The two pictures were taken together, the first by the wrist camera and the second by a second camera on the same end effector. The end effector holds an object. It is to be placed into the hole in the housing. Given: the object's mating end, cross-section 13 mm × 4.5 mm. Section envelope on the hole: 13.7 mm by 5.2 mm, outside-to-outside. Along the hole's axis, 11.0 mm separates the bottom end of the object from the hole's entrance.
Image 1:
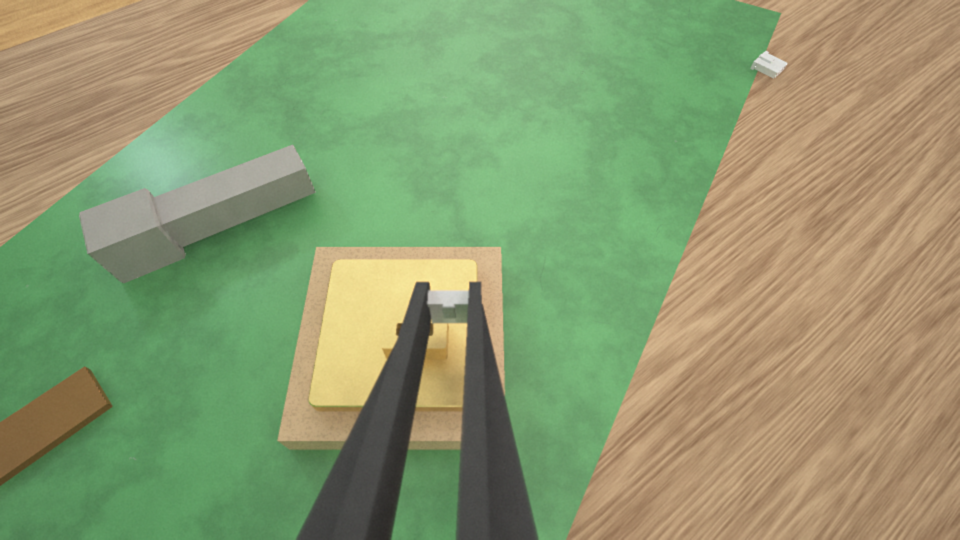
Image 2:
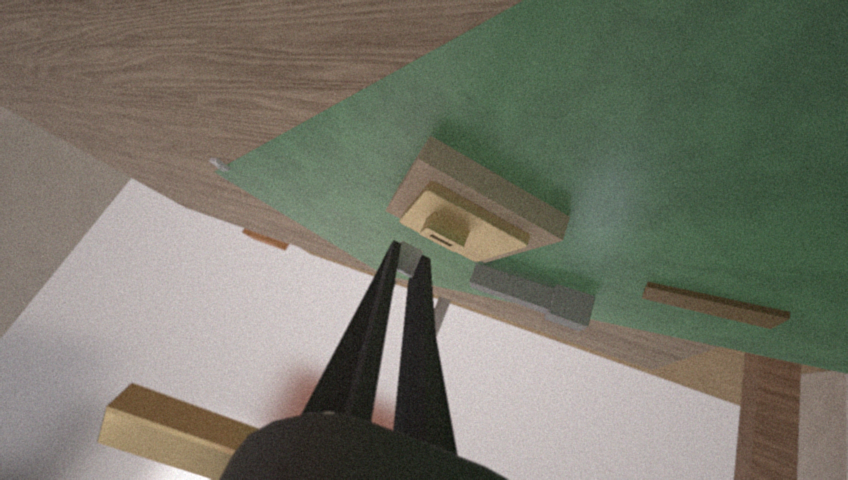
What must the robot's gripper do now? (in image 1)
Move the object 13 mm left and 4 mm away from the camera. Then guide it straight in.
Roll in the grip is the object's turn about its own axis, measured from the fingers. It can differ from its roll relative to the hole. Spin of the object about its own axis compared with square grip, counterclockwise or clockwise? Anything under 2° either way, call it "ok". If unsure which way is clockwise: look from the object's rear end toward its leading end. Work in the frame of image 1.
ok
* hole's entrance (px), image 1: x=414, y=329
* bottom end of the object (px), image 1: x=450, y=318
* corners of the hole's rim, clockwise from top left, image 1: x=396, y=323, x=433, y=323, x=433, y=335, x=395, y=335
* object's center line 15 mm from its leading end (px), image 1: x=448, y=297
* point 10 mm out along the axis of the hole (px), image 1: x=411, y=317
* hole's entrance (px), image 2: x=441, y=240
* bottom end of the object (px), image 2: x=411, y=246
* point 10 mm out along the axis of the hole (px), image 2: x=434, y=256
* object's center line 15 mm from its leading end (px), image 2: x=400, y=271
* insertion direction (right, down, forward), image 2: [0.39, -0.87, 0.30]
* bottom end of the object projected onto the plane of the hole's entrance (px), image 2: x=419, y=228
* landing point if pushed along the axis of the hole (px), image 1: x=452, y=331
